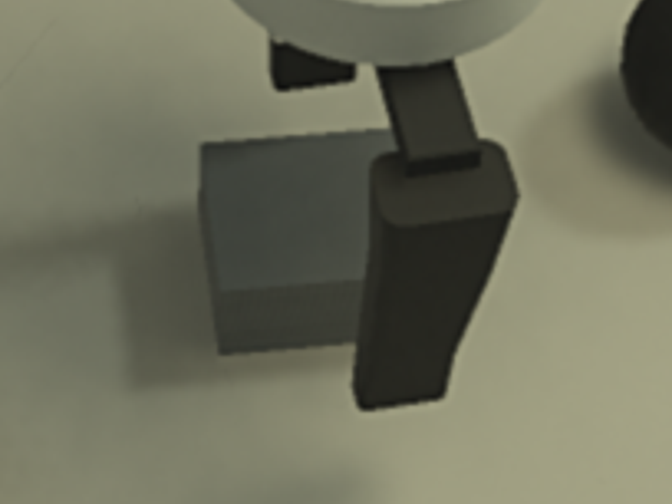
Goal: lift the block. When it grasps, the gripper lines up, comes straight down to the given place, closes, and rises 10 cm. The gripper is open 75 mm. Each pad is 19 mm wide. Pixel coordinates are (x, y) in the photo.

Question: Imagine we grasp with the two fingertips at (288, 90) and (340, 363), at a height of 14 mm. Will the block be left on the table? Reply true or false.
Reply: false
